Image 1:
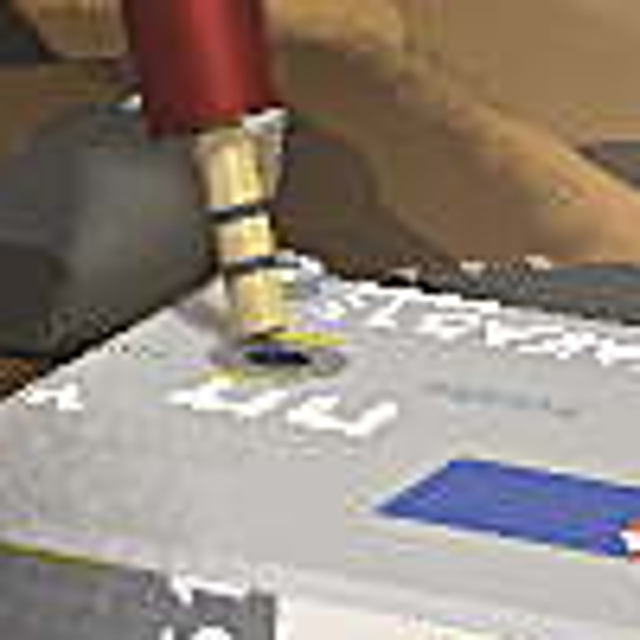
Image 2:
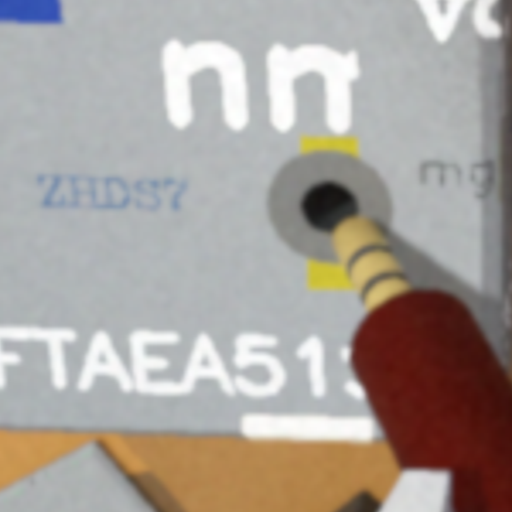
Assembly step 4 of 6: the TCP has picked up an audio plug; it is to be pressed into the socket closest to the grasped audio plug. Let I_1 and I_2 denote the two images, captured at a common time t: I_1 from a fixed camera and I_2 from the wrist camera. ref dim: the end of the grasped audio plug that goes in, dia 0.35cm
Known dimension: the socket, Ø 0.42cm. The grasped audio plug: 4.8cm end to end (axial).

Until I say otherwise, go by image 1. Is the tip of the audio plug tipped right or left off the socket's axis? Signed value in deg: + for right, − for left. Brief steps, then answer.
Tip at (265, 338)
20 mm back along its center line: (197, 31)
If it were straight, that would be at (300, 27)
The difference has a component of 103.1 px left
At about 16.06 px/mm, that's 103.1 / 16.06 = 6.4 mm
Its tail end leans asin(6.4 / 20) = 19° that way, so its tip points right
=> 19
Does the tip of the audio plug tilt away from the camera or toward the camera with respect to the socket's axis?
toward
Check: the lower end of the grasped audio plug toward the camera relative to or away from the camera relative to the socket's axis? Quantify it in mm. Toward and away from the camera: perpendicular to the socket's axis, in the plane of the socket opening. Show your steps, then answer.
Image 1: tip at (265, 338), socket at (278, 359)
Image 2: tip at (354, 233), socket at (330, 207)
Let g be the gap along the axis, d the offset away from image 1's camera, and s the offset to the right in image 1
s ≈ -1.0 mm
In image 1 it looks 1.3 mm out along the axis: 0.96 g + 0.28 d = 1.3
In image 2 it looks 2.2 mm across the axis (right is positive): 0.65 d - 0.76 s = 2.2
Solving: g = 0.7 mm, d = 2.2 mm
=> away, 2.2 mm
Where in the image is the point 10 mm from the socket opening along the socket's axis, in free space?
(296, 205)
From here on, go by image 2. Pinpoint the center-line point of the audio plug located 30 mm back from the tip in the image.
(493, 492)
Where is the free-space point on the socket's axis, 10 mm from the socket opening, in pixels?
(309, 271)
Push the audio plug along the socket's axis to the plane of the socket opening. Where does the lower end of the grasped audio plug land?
(355, 229)
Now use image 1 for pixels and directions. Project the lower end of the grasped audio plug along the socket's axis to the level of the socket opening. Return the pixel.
(263, 348)
